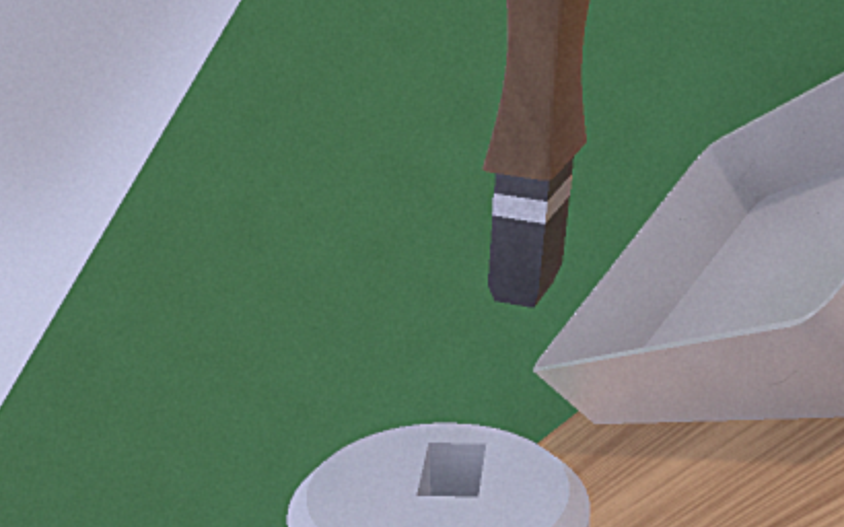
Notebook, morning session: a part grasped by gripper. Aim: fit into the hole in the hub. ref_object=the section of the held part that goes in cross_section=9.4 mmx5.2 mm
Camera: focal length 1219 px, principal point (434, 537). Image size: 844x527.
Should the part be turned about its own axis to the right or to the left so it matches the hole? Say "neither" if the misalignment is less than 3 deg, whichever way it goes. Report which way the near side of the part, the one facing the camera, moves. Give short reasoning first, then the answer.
Across its tip, its midline runs from (505, 288) to (543, 295)
Matched to the hole, that would run from (504, 290) to (544, 293)
So it's rolled about 14° to the left
=> Right
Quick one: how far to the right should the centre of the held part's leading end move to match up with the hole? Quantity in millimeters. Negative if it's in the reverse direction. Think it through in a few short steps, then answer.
Tip at (524, 291), hole at (452, 468)
Gap along the axis ≈ 13.8 mm
Pushed straight in, it lands at (524, 410)
Its miss has a component of 72.7 px to the right
Scale that way ≈ 9.52 px/mm
Offset = 72.7 / 9.52 = 7.6 mm
=> -7.6
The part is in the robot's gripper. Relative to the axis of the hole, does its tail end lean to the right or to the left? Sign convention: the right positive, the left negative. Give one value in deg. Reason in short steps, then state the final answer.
Tip at (524, 291)
20 mm back along its center line: (542, 90)
If it were straight, that would be at (524, 91)
The difference has a component of 17.9 px to the right
At about 10.75 px/mm, that's 17.9 / 10.75 = 1.7 mm
Its tail end leans asin(1.7 / 20) = 5° that way, so its tip points to the left
=> 5
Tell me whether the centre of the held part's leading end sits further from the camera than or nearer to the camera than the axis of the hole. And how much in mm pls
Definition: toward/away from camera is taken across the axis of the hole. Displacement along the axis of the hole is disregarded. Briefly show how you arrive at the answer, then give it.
Tip at (524, 291), hole at (452, 468)
Gap along the axis ≈ 13.8 mm
Pushed straight in, it lands at (524, 410)
Its miss has a component of 56.7 px further from the camera
Scale that way ≈ 4.8 px/mm
Offset = 56.7 / 4.8 = 11.8 mm
=> Further, 11.8 mm
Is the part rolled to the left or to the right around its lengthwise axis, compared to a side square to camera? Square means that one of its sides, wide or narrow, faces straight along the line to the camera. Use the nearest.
Left
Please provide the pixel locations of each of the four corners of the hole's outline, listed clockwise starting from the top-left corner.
(428, 442), (486, 443), (478, 497), (416, 495)
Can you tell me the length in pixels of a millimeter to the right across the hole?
9.9
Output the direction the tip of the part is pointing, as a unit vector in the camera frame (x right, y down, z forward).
[-0.04, 0.83, 0.56]
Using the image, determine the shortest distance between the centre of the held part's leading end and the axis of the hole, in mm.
14.1 mm
